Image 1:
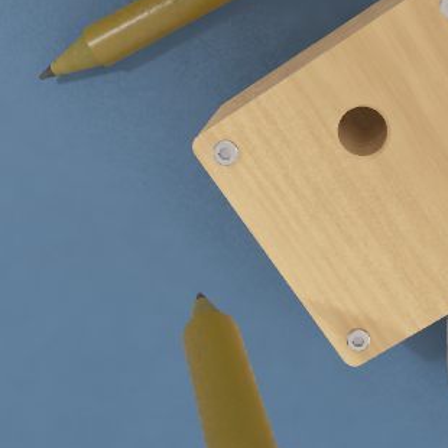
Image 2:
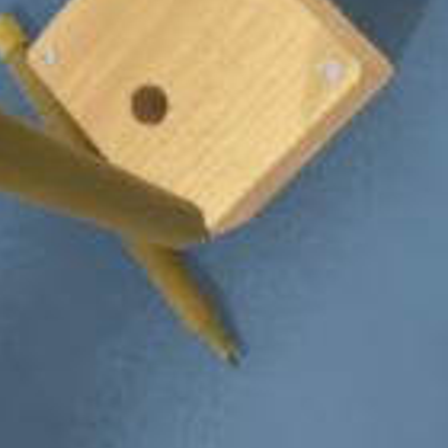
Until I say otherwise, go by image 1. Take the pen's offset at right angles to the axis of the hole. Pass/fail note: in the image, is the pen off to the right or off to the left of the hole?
Off to the left
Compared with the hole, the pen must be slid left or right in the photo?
Right
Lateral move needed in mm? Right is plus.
20.2 mm
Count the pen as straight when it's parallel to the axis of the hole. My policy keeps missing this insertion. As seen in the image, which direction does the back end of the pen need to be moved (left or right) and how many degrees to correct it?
Left, 17 degrees
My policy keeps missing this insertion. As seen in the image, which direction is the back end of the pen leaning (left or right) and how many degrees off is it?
Right, 17 degrees
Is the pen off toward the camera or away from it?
away
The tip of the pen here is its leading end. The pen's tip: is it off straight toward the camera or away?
Toward, by 2°.
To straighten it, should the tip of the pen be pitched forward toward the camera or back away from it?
The tip should be pitched back away from the camera.
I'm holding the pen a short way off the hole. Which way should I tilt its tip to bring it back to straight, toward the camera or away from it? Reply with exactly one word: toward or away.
away
